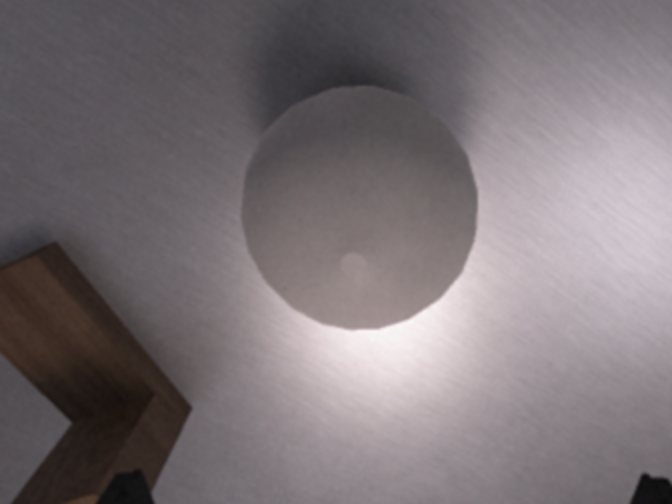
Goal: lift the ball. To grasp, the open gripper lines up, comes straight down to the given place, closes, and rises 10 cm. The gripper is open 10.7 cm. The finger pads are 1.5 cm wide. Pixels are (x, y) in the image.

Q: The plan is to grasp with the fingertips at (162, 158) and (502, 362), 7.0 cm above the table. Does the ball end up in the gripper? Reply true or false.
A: false
